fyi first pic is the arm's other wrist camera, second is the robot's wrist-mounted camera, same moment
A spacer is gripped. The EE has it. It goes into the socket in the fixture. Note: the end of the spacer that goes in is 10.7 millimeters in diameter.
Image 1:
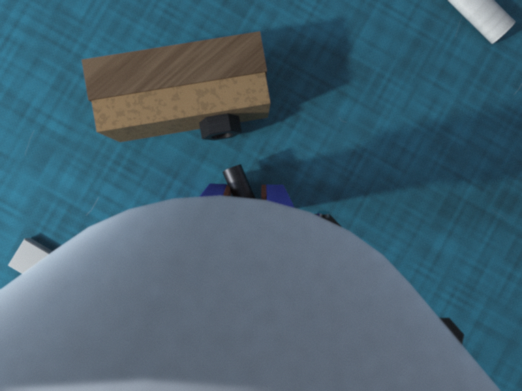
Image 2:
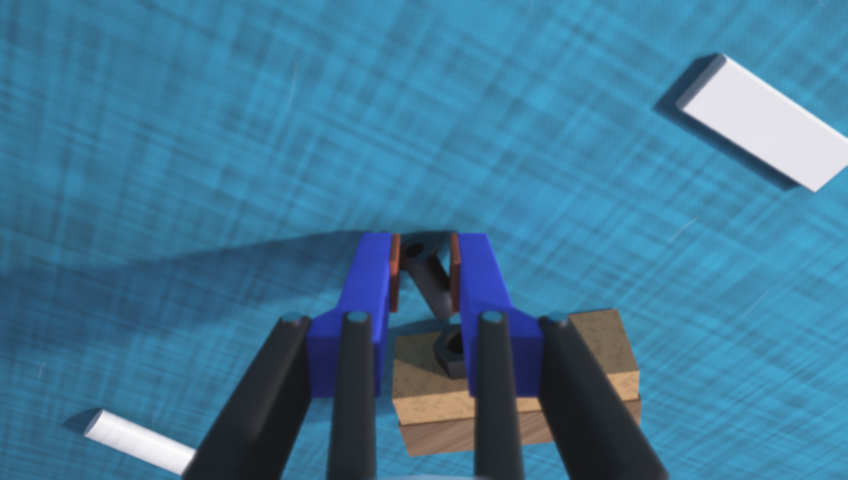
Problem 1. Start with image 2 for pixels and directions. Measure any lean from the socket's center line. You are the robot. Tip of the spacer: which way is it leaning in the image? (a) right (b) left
a
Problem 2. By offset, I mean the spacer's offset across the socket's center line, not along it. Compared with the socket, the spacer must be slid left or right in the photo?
Right
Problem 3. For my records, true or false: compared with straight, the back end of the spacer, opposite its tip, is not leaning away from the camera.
False
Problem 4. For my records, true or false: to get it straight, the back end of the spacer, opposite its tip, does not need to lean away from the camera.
True
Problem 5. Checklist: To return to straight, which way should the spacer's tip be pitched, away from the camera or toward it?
The tip should be pitched 3° away from the camera.
